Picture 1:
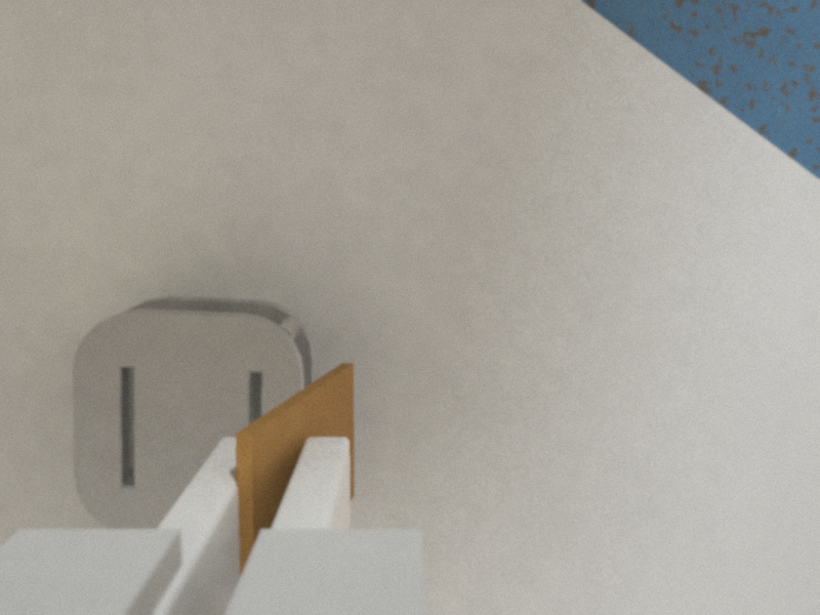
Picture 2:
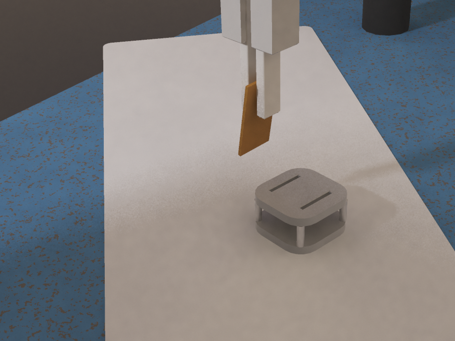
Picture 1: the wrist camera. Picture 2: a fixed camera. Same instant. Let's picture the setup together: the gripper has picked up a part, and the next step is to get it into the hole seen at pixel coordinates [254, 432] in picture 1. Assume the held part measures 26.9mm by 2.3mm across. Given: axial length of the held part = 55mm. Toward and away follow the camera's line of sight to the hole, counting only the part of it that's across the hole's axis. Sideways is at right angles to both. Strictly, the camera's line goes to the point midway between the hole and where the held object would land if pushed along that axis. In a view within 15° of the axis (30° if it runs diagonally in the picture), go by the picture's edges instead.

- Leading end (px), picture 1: x=348, y=429
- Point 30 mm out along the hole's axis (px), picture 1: x=227, y=477
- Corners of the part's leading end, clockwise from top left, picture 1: x=342, y=362, x=353, y=363, x=354, y=495, x=343, y=495
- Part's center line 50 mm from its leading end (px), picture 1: x=258, y=516
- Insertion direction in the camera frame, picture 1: [0.00, -0.14, 0.99]
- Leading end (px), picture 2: x=253, y=147
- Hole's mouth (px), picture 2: x=285, y=182
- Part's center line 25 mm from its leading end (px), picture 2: x=257, y=118
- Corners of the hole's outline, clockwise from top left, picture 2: x=268, y=189, x=297, y=174, x=300, y=176, x=271, y=191
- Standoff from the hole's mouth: 21 mm
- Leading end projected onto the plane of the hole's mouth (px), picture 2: x=254, y=174
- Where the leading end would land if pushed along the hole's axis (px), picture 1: x=355, y=403
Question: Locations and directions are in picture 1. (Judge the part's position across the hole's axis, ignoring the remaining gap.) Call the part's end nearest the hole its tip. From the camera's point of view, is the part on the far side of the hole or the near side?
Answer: The near side
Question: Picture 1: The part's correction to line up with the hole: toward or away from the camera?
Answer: Away
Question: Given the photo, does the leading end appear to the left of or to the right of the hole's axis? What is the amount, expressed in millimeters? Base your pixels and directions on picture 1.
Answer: Right, 18 mm
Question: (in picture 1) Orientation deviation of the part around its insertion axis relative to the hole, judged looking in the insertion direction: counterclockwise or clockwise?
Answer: counterclockwise
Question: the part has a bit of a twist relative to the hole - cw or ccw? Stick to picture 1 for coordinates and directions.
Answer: ccw
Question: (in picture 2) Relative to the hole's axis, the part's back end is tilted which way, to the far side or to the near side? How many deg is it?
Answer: Near side, 8.8°
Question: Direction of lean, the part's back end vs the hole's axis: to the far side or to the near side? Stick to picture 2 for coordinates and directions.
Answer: Near side
